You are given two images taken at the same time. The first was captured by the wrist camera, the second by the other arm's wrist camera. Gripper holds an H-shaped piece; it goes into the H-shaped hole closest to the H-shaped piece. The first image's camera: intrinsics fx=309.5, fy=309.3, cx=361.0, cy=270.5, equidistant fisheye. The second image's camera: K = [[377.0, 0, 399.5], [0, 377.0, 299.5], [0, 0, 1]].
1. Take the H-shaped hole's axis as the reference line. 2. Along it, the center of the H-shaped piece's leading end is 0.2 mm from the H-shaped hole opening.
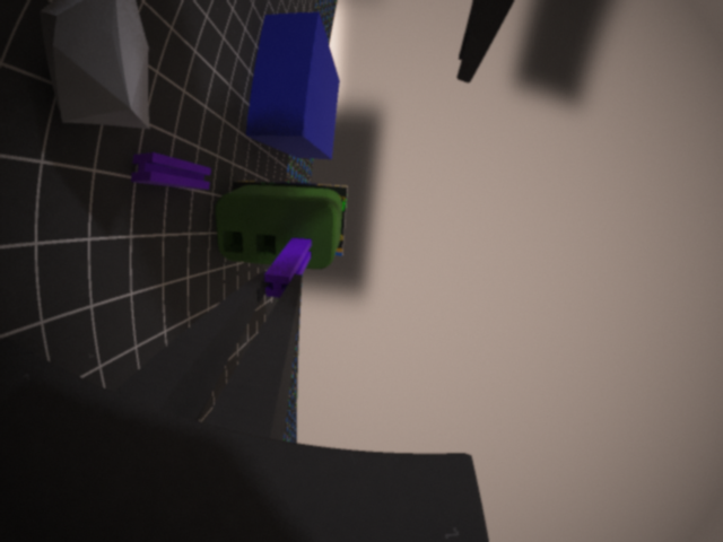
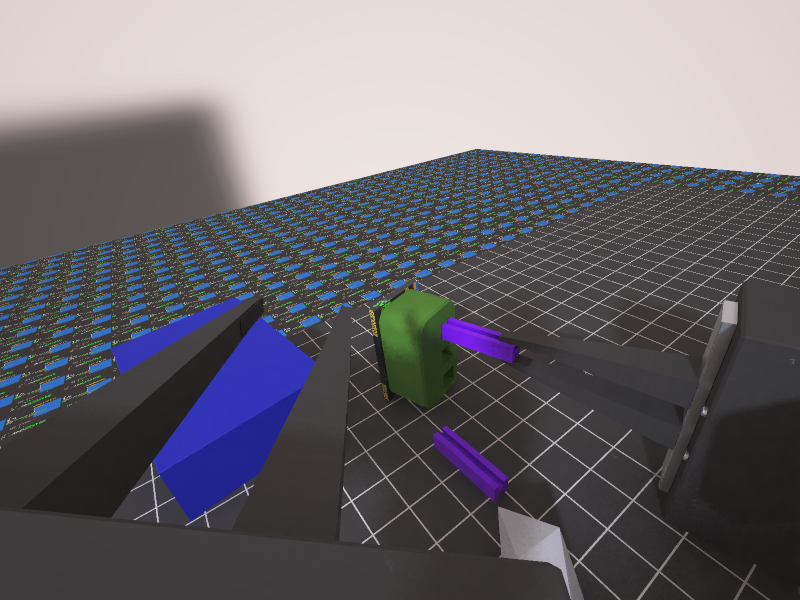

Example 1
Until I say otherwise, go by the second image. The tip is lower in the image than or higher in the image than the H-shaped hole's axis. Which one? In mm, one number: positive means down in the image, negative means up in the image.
-0.1

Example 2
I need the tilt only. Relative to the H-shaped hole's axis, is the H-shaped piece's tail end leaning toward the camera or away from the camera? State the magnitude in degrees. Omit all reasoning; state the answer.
0°
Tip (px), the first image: (301, 247)
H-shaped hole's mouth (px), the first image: (301, 247)
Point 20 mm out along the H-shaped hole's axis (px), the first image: (294, 258)
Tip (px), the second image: (446, 328)
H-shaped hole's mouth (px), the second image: (445, 328)
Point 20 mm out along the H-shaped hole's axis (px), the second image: (467, 335)
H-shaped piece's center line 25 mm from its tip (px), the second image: (473, 337)
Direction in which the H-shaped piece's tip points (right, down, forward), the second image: [-0.79, -0.23, 0.57]
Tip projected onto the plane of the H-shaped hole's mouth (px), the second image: (445, 328)
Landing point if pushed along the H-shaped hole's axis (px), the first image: (301, 247)
